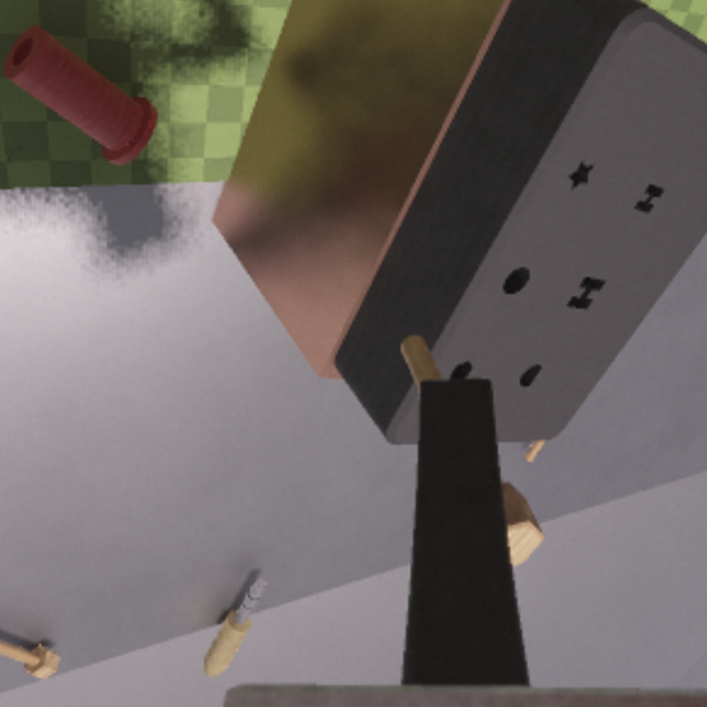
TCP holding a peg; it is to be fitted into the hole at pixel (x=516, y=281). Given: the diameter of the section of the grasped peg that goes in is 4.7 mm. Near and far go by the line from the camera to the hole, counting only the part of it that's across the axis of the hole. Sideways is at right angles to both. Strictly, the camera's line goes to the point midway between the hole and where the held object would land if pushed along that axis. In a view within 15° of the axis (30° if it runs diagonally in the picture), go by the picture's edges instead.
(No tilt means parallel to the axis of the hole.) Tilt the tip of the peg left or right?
Left
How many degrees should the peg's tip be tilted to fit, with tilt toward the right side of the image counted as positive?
-9°
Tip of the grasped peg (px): (412,345)
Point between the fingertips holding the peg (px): (455,425)
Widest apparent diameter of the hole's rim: 33 px
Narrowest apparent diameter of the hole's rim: 19 px
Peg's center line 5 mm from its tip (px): (420,362)
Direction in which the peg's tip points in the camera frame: [-0.28, -0.69, 0.66]
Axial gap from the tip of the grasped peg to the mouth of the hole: 4.8 mm
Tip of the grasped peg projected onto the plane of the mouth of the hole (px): (400,329)
